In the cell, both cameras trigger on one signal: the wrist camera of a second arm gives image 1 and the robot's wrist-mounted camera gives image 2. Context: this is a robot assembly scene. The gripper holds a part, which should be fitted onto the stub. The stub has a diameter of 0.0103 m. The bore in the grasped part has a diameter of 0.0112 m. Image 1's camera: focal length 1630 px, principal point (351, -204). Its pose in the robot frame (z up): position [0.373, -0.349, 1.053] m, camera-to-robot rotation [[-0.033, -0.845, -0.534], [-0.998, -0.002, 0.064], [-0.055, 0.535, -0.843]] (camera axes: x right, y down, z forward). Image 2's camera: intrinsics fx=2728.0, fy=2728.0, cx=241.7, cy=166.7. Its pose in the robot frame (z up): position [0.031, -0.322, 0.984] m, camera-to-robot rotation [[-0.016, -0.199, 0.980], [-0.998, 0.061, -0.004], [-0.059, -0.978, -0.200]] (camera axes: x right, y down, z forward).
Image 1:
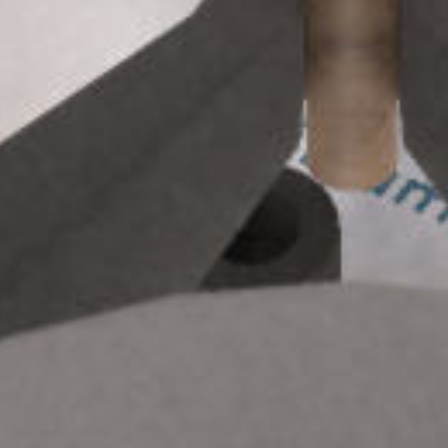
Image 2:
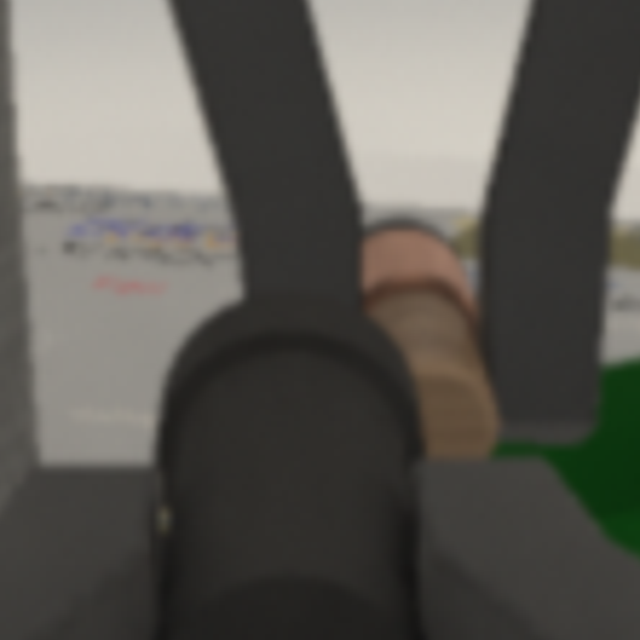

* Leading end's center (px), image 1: (252, 225)
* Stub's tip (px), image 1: (352, 164)
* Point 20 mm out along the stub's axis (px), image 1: (353, 292)
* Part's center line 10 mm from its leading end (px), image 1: (255, 283)
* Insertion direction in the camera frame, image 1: [-0.01, -0.87, -0.49]
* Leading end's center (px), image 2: (289, 413)
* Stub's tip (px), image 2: (433, 427)
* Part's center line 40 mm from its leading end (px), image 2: (289, 620)
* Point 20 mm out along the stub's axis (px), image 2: (449, 493)
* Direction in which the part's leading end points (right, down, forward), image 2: [0.02, -0.24, 0.97]
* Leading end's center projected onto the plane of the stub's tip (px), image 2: (289, 394)
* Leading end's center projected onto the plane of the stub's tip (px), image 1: (250, 181)

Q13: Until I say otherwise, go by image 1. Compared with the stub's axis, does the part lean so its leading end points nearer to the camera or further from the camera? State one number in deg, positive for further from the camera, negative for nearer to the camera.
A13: -5

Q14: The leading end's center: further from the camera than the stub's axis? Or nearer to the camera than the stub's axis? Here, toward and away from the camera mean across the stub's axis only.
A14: Nearer

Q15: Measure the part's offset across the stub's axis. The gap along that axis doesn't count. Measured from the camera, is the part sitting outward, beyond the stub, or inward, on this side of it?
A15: Inward

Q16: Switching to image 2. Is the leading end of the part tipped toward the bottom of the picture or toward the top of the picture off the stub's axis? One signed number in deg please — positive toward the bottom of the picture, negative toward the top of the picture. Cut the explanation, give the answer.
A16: -5

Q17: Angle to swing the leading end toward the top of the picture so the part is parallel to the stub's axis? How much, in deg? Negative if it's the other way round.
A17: -5
